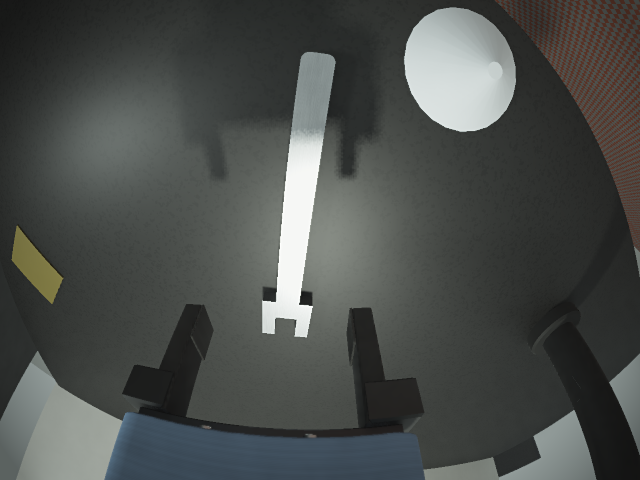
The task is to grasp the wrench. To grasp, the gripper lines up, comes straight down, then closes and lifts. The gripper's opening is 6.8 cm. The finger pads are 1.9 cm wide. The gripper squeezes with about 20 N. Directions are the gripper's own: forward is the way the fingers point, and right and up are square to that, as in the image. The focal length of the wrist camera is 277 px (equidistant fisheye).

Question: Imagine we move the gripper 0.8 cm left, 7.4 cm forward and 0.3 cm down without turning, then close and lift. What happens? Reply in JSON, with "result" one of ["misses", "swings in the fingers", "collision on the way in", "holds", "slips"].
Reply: {"result": "holds"}
